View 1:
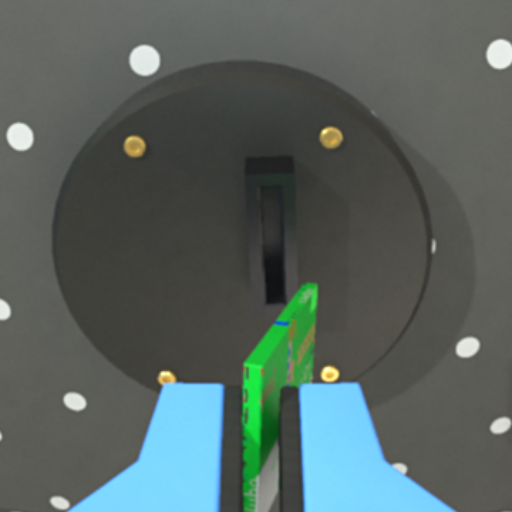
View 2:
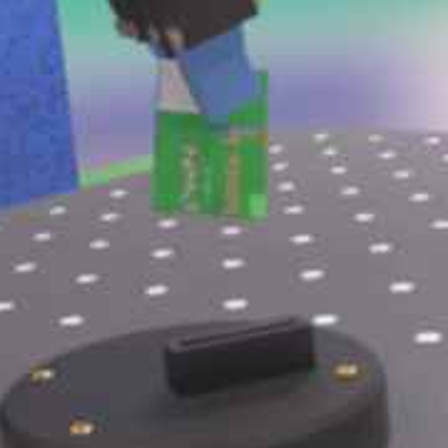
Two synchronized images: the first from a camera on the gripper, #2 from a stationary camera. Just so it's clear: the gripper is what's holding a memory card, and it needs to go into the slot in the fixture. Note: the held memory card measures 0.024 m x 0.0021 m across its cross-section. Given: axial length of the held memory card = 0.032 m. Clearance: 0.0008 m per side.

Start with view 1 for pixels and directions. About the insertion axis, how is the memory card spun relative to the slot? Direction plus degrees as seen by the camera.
CW 3°
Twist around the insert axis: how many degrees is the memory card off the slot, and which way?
3°, clockwise
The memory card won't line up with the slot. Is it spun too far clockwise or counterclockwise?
It's spun 3° too far clockwise.
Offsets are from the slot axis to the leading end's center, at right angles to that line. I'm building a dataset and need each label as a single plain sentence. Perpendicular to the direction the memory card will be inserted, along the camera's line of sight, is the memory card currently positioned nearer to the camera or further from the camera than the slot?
It is positioned further from the camera.
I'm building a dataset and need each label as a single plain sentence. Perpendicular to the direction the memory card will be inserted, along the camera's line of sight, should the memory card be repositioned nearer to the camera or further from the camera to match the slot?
It should be repositioned nearer to the camera.
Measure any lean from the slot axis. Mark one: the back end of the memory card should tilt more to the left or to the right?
right
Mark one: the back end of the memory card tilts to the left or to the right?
left
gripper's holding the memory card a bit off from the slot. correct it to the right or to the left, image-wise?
to the left
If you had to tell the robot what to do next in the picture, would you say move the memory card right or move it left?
I'd say move it left.
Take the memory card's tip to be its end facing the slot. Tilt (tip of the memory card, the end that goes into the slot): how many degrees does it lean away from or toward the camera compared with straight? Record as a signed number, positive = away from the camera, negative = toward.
15°
